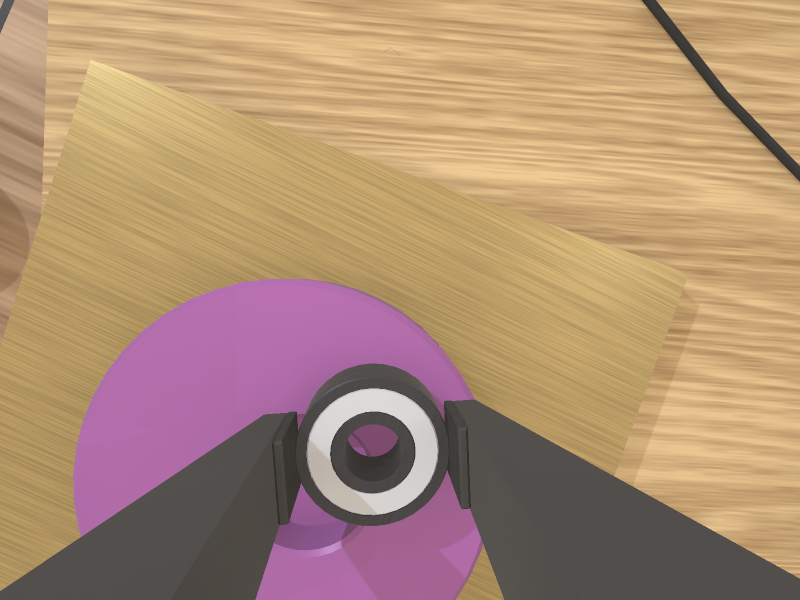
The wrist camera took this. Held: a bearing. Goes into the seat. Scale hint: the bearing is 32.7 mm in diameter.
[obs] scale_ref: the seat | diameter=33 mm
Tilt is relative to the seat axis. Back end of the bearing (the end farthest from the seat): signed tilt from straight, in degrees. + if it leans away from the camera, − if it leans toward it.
2°
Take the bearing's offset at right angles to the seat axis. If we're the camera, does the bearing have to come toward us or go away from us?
away from us
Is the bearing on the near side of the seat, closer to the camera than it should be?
Yes
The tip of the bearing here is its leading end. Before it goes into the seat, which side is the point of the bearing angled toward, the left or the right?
It's angled toward the left.
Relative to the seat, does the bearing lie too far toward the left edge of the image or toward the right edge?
It lies too far toward the right edge.
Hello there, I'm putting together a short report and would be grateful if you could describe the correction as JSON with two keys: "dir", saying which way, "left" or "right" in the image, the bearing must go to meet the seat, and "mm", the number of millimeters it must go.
{"dir": "left", "mm": 12.2}
